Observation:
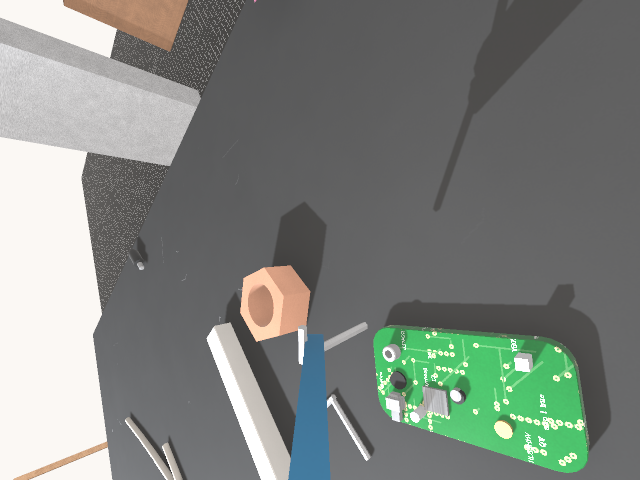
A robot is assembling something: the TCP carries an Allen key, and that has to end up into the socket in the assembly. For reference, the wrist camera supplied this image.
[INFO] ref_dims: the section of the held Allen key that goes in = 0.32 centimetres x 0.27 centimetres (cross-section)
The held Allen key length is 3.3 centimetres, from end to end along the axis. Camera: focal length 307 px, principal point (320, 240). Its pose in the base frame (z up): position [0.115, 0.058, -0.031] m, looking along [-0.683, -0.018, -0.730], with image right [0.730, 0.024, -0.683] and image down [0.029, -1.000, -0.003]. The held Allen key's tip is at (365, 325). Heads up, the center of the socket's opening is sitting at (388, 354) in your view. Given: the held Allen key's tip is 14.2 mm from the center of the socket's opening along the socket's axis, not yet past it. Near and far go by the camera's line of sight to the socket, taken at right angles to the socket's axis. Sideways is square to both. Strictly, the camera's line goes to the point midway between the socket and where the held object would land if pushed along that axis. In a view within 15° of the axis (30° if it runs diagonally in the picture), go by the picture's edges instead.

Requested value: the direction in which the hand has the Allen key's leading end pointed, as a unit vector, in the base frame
[0.10, 0.16, -0.98]

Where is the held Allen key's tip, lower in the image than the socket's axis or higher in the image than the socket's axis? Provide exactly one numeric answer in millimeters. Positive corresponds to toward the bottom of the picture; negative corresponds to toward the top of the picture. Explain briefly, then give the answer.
Leading end at (365, 325), socket at (388, 354)
Gap along the axis ≈ 14.2 mm
Pushed straight in, it lands at (384, 318)
Its miss has a component of 34.2 px toward the top of the picture
Scale that way ≈ 2.5 px/mm
Offset = 34.2 / 2.5 = 13.7 mm
Answer: -13.7

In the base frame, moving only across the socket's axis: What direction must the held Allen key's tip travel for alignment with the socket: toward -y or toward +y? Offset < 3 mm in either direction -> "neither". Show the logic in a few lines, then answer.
Move toward the bottom of the picture ≈ 13.7 mm, along [0.53, -0.85, 0.00]
Move away from the viewer ≈ 5.8 mm, along [-0.85, -0.53, 0.00]
y: 13.7 × -0.85 + 5.8 × -0.53 = -14.7 mm
Answer: -y

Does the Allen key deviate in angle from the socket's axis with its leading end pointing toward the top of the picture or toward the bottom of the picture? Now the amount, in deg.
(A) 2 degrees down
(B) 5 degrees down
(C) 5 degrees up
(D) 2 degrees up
C

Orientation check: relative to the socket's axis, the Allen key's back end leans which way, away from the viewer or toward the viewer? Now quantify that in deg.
10 degrees away

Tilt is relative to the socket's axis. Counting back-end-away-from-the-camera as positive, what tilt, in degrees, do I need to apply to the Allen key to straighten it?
-10 degrees

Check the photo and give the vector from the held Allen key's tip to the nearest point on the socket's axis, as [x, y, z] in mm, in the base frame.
[2.5, -14.6, 0.0]

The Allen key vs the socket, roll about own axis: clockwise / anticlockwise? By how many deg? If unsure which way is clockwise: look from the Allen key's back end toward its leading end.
Unclear from this view: somewhere between 37 degrees clockwise and 1 degree anticlockwise. I'd look again from closer, or from another side.
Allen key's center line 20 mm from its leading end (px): (328, 344)
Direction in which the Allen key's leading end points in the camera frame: [0.75, -0.16, 0.65]
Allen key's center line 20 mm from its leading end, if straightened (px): (332, 336)
